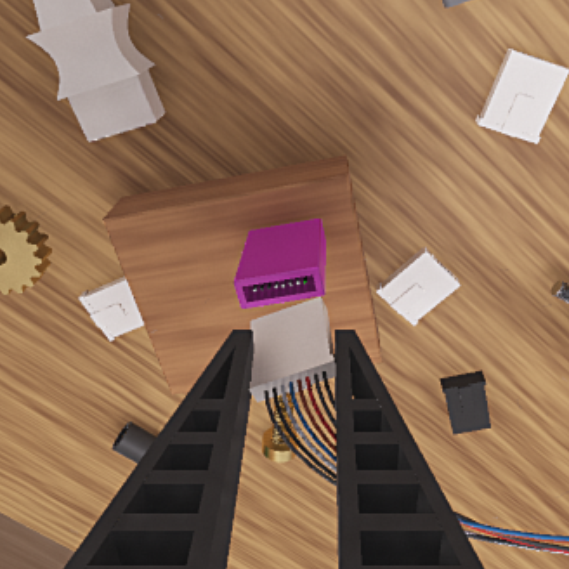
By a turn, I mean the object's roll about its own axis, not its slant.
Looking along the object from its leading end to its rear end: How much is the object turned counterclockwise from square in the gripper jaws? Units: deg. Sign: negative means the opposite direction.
-20
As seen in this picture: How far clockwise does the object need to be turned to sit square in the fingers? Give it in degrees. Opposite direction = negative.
20
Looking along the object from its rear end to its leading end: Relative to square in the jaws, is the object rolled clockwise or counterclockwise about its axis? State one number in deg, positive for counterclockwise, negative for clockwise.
20
